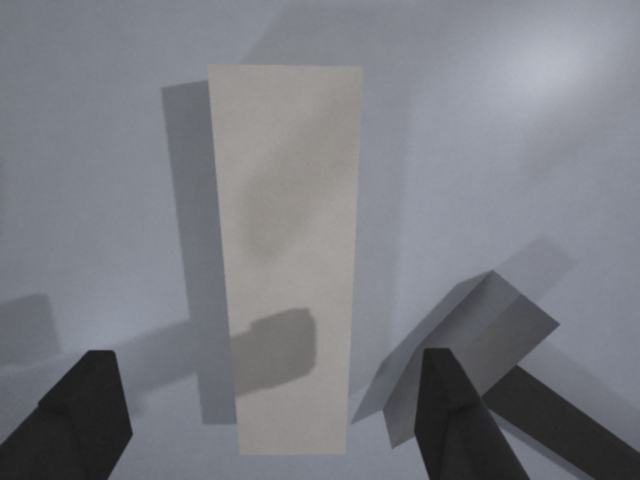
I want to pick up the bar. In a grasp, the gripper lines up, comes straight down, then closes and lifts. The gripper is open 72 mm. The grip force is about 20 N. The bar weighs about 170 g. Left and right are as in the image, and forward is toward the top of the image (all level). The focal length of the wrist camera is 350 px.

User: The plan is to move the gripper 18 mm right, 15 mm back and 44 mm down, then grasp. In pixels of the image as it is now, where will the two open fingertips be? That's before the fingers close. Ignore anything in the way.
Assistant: (240, 339) and (430, 338)

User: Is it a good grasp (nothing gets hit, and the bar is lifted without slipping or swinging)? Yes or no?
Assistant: No
